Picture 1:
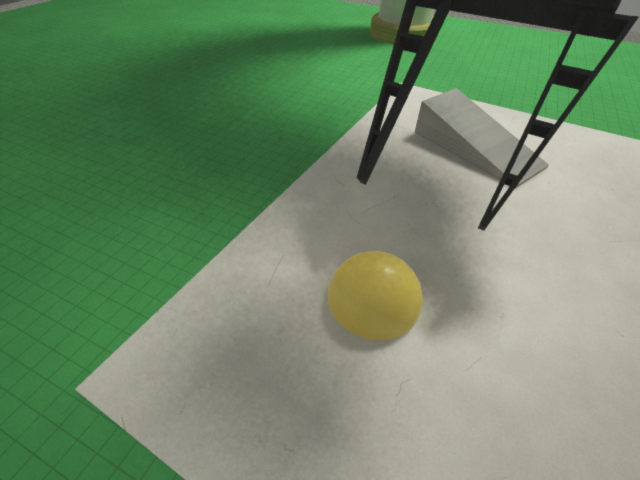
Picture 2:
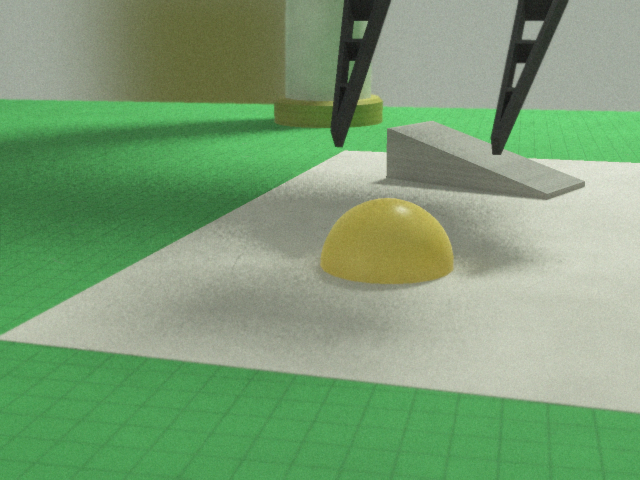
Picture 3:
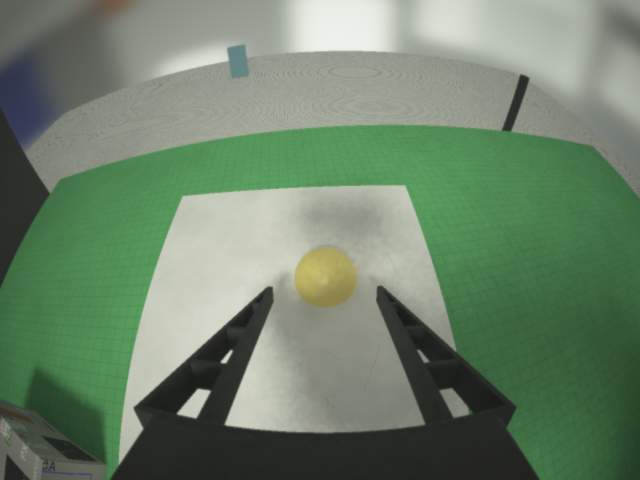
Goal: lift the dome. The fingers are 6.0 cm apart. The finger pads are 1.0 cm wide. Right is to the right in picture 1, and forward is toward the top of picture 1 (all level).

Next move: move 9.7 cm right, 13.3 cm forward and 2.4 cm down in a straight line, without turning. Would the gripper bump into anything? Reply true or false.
true
